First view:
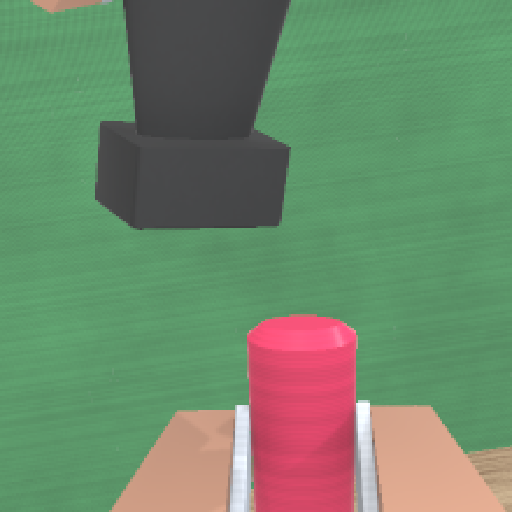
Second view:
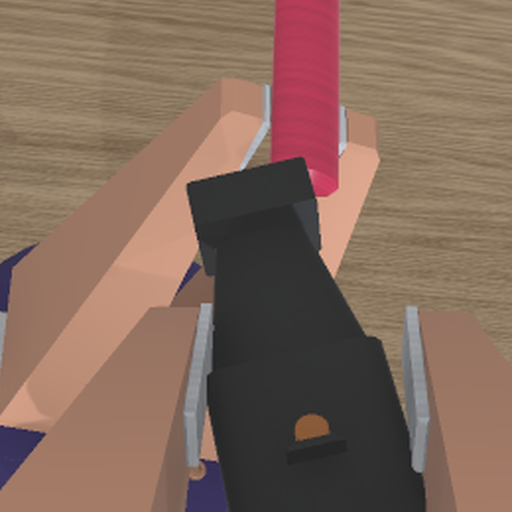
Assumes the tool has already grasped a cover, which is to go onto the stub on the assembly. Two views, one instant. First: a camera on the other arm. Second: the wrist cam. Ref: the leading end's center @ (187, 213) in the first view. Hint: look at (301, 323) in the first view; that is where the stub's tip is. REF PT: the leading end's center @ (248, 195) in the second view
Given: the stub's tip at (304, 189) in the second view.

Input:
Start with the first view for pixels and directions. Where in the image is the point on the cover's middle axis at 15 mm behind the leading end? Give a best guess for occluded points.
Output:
(201, 64)

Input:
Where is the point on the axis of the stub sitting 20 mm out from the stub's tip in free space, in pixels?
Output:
(298, 140)

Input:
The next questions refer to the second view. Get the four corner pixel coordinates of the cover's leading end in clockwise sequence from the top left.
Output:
(184, 181), (304, 153), (309, 209), (197, 234)

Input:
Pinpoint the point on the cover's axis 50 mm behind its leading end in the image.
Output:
(326, 503)

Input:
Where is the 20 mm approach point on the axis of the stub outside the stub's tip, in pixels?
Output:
(302, 302)

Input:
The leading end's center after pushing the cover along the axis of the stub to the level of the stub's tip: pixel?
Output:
(250, 142)

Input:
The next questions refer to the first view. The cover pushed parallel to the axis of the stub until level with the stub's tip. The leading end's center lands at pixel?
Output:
(192, 290)

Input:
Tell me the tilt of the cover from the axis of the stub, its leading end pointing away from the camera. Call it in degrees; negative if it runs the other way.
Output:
-11.9

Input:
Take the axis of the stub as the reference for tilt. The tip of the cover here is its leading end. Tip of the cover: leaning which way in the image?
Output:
Left

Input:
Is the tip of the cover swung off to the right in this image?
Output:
No.

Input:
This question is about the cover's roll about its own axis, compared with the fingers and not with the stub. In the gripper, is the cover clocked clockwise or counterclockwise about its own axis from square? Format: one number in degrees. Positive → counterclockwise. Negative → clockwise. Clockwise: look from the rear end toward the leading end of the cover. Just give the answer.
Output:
4.8

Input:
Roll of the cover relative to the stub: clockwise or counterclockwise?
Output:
counterclockwise

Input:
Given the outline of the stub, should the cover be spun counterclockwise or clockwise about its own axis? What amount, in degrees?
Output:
clockwise, 29.4°

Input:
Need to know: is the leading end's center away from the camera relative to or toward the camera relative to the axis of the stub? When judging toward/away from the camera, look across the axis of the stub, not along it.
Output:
away

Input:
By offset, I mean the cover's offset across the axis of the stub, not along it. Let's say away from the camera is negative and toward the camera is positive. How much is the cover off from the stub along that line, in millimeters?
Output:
-8.1 mm

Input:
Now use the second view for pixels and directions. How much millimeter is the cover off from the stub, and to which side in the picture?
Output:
8.2 mm to the left

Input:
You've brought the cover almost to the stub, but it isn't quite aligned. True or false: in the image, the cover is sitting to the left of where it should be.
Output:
True
